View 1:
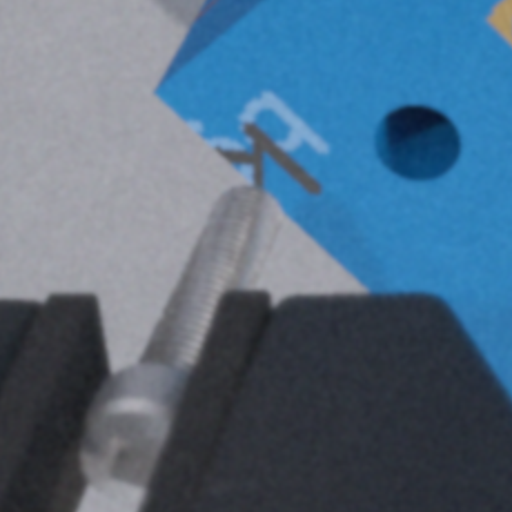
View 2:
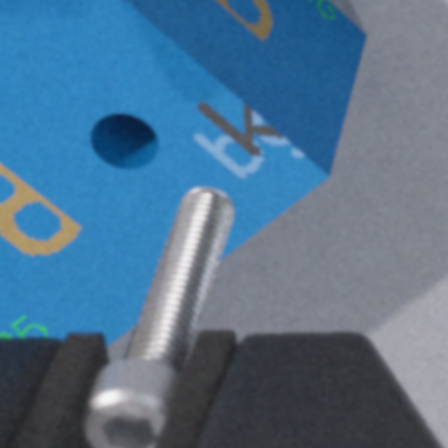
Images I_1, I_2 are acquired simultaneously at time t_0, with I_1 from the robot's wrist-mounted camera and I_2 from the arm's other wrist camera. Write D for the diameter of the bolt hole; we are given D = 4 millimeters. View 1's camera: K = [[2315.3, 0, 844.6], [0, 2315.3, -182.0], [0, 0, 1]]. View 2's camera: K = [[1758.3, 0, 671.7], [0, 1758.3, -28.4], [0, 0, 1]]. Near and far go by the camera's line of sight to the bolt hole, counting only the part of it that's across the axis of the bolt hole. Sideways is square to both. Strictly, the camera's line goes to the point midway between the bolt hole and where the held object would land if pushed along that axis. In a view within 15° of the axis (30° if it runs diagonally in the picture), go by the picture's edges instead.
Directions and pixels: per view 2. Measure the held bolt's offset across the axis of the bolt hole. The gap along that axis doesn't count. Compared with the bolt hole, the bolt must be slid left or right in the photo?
Left

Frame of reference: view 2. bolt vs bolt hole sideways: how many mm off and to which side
5.7 mm, right

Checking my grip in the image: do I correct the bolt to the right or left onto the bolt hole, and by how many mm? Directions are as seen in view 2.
Left, 5.7 mm
